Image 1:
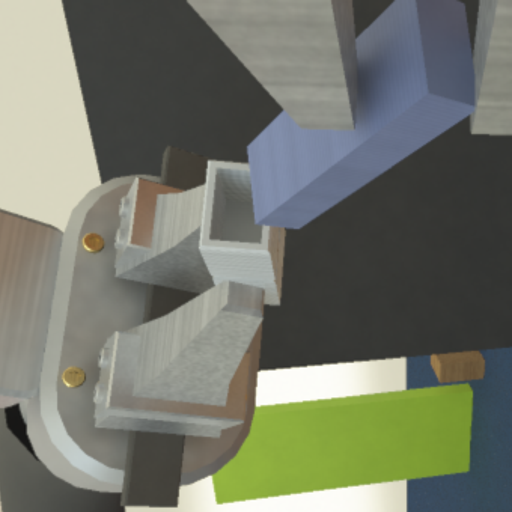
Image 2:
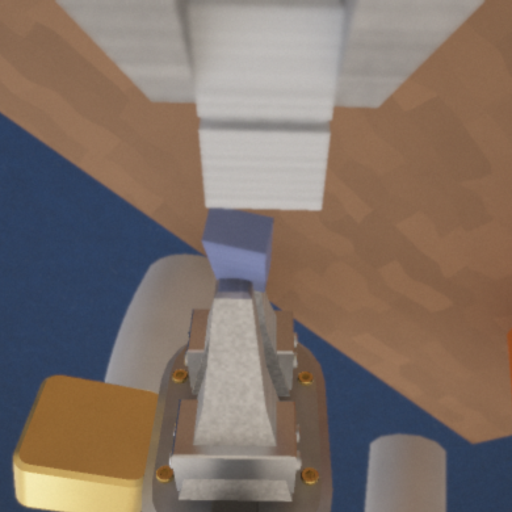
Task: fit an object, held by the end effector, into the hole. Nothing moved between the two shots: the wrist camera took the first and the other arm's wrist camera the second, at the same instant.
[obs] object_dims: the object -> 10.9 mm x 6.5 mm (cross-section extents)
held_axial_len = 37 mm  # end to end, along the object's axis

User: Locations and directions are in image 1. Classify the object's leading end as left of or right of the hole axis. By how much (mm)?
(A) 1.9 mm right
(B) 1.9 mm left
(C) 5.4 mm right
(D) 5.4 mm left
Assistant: C
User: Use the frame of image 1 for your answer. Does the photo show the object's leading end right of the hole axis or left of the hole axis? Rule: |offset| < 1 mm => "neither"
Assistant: Right
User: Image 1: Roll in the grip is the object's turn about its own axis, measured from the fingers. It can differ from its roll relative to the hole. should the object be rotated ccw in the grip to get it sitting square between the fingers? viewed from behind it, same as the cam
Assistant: no
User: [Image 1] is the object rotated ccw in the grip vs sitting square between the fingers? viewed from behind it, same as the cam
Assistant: yes
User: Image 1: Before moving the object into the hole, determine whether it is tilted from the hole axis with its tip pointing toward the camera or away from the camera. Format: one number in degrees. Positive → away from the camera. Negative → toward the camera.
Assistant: +9
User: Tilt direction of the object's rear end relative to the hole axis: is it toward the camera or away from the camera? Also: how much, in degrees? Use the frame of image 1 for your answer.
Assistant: Toward, 9 degrees
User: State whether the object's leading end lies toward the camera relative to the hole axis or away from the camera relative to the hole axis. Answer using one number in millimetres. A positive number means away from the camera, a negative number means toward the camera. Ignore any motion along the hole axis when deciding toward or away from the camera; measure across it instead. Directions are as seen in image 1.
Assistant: -6.0
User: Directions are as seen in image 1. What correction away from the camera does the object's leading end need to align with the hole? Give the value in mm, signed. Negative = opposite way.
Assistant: +6.0
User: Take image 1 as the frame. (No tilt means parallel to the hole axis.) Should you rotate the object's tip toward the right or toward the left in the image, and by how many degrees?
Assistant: Toward the right, 29°
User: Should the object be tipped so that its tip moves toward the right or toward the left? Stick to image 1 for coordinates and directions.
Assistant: Its tip should move toward the right.
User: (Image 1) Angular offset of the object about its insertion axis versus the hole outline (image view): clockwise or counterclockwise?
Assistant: counterclockwise
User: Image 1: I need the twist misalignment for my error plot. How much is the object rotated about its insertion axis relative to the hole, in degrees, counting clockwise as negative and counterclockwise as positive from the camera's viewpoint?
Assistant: 11°
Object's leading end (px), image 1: (273, 188)
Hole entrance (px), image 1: (238, 205)
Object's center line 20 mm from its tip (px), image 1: (351, 124)
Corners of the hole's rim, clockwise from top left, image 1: (216, 167), (267, 172), (261, 243), (209, 239)
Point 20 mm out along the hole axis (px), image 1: (220, 136)
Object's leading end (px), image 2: (237, 229)
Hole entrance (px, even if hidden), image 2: (264, 184)
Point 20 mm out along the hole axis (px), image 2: (263, 278)
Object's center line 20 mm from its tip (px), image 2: (241, 256)
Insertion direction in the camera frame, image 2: [0.03, -0.61, -0.79]
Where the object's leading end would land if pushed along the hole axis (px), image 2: (235, 153)
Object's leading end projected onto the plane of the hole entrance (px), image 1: (279, 234)
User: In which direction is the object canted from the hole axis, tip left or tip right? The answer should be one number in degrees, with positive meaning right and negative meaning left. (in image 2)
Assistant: -1
